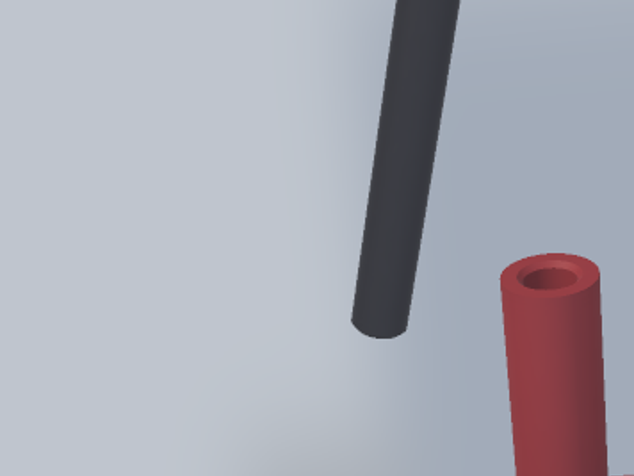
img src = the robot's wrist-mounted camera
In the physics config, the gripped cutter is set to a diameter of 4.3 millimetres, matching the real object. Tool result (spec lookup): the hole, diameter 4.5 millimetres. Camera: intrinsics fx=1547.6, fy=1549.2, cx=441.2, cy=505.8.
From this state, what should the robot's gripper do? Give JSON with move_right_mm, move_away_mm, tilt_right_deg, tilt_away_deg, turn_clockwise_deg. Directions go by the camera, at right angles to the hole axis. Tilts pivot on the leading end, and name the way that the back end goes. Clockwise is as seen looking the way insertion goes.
{"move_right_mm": 13.8, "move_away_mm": 9.8, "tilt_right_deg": -15, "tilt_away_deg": -1, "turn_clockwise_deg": 0}
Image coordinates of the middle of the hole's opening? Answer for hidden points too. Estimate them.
(549, 275)
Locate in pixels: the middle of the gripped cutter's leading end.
(378, 328)
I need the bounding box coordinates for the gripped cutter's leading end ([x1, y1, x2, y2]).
[356, 318, 400, 339]
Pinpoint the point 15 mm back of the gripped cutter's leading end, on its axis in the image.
(407, 138)
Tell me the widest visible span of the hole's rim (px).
55
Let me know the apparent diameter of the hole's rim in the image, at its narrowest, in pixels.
24
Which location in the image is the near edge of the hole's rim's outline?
(552, 287)
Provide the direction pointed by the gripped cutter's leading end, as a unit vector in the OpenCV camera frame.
[-0.16, 0.83, 0.53]
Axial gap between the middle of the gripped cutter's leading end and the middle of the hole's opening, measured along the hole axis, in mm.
1.8 mm
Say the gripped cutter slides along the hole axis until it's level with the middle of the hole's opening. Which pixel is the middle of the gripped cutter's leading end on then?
(381, 349)
